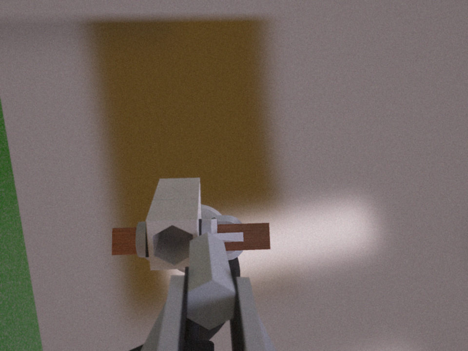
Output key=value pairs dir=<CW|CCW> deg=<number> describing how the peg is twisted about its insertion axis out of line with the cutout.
dir=CW deg=5
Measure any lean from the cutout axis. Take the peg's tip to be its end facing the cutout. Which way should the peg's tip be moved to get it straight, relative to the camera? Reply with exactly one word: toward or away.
toward
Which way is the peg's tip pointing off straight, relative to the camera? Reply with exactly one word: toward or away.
away
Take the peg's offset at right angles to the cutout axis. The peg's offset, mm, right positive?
15.4 mm
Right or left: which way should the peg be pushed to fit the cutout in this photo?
It should be pushed to the left.
